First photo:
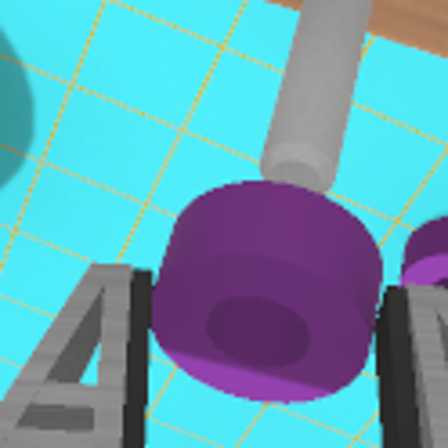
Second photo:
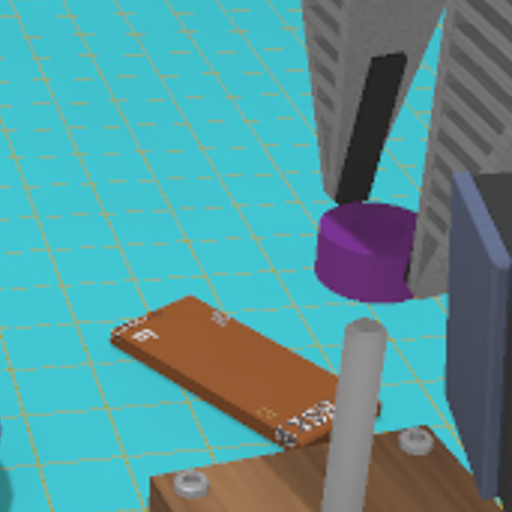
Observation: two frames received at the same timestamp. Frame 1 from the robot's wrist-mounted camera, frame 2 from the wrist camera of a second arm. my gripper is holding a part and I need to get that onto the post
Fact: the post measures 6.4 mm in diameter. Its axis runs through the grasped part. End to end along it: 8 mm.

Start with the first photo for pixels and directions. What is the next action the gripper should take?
It's lined up and straight, so slide it straight on.
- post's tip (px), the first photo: (295, 180)
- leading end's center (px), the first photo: (276, 257)
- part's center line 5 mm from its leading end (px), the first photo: (265, 304)
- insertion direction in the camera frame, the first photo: [0.24, -0.74, 0.63]
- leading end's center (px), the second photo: (371, 275)
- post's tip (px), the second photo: (367, 325)
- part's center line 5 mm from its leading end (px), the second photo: (375, 245)
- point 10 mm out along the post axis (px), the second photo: (375, 266)
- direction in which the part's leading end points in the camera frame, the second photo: [-0.06, 0.86, 0.50]
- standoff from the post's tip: 8.5 mm
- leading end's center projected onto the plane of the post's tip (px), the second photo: (364, 325)
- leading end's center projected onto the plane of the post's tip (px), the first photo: (294, 184)
